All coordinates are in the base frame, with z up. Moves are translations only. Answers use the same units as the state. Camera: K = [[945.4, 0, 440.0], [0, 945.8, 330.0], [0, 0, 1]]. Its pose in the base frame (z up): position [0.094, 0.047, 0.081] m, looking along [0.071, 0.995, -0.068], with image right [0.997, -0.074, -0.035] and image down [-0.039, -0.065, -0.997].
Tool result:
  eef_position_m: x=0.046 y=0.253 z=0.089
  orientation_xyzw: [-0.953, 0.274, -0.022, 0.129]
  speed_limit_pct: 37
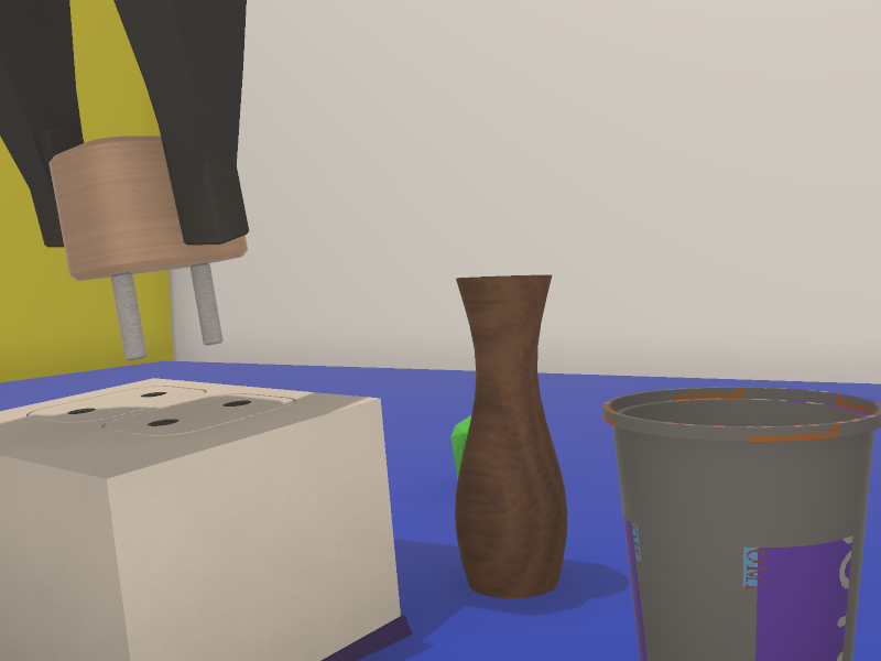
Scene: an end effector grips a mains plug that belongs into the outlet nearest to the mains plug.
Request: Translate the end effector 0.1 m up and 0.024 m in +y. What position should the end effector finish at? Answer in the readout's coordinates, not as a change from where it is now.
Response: x=0.046 y=0.277 z=0.189
